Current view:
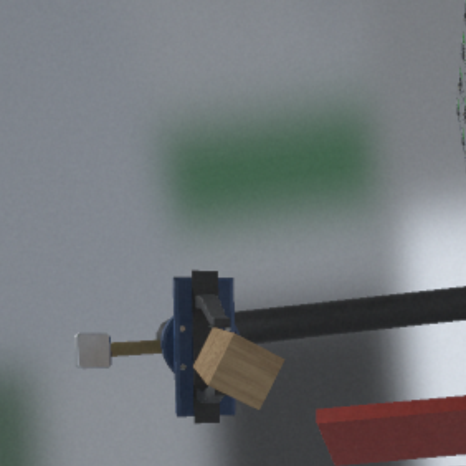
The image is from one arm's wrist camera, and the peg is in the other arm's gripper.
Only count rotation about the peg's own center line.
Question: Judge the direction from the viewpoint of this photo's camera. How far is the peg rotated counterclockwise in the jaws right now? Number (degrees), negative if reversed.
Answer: -27

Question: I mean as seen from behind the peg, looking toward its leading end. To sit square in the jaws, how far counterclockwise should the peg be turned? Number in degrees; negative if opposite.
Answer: -27

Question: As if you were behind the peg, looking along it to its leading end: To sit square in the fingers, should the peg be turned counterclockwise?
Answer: no
